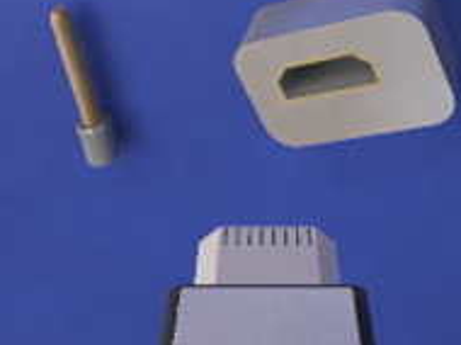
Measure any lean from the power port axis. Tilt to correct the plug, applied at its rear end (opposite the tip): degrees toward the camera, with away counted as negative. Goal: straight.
-9.4°

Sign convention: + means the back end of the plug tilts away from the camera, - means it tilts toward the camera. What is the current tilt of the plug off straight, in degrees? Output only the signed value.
-9.4

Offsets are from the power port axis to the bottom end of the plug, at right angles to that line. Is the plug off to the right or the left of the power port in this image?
The left

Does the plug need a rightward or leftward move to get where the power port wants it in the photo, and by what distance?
Rightward, 1 mm

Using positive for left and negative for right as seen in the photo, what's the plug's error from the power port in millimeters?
+1 mm

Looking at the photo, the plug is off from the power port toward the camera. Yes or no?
Yes

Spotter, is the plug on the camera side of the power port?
Yes

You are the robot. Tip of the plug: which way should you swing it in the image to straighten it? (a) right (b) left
a

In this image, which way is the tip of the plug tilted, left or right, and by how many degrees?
Left, 12.9 degrees

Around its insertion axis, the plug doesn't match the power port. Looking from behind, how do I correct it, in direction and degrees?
Counter-clockwise by 23.6°

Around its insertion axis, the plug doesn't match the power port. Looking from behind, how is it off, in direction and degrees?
Clockwise by 23.6°
